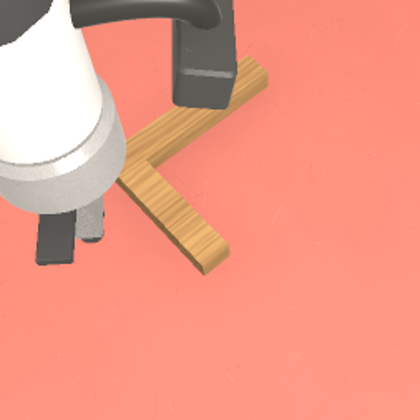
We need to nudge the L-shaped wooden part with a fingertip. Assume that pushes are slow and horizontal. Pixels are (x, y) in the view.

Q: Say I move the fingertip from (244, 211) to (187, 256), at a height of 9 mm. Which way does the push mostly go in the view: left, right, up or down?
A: left

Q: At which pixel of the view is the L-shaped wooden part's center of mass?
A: (183, 156)

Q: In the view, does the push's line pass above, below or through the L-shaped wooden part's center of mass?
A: Below it

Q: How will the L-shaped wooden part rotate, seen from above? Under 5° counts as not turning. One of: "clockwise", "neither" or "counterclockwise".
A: clockwise
